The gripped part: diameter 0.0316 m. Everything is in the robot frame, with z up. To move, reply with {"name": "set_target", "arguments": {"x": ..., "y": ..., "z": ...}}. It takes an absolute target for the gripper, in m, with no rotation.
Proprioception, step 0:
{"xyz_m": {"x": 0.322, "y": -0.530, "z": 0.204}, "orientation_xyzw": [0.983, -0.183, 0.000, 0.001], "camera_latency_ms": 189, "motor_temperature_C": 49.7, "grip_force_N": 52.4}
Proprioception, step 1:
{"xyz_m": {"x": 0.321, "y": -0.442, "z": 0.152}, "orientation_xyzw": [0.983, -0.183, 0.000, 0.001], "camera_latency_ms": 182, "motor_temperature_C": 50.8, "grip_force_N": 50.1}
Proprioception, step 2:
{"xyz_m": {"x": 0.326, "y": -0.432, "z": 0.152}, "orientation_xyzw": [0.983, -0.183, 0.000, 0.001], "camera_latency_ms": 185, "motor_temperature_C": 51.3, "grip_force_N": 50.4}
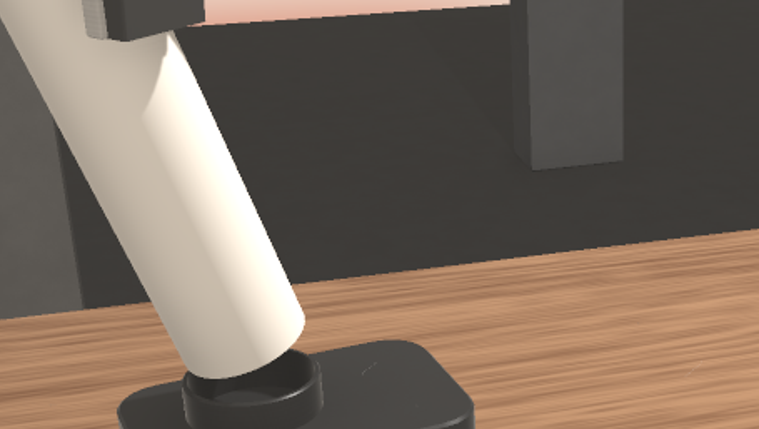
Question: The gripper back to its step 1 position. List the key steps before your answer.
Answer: Now at {"x": 0.326, "y": -0.432, "z": 0.152}
Move by {"x": -0.005, "y": -0.010, "z": 0.000}
x: 0.326 - 0.005 = 0.321
y: -0.432 - 0.010 = -0.442
z: 0.152 + 0.000 = 0.152
Answer: {"name": "set_target", "arguments": {"x": 0.321, "y": -0.442, "z": 0.152}}
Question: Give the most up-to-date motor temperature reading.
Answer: 51.3 C
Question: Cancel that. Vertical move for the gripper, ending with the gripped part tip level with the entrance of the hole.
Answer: {"name": "set_target", "arguments": {"x": 0.326, "y": -0.432, "z": 0.142}}
